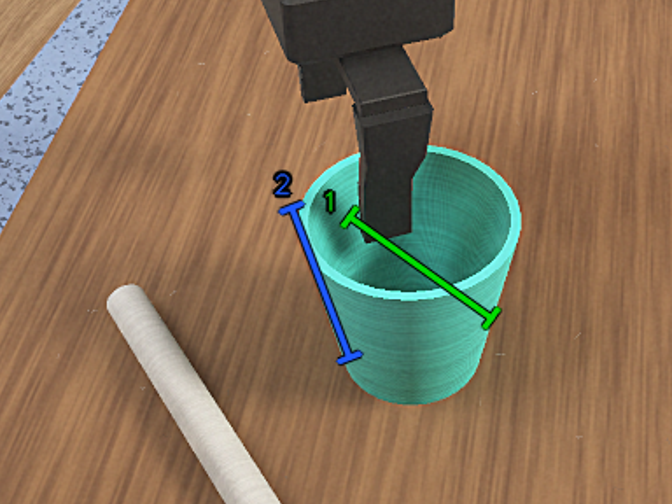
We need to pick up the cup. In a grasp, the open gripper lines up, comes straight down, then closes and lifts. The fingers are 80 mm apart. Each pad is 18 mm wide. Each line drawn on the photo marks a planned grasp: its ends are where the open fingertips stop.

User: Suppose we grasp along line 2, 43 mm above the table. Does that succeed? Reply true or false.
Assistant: false
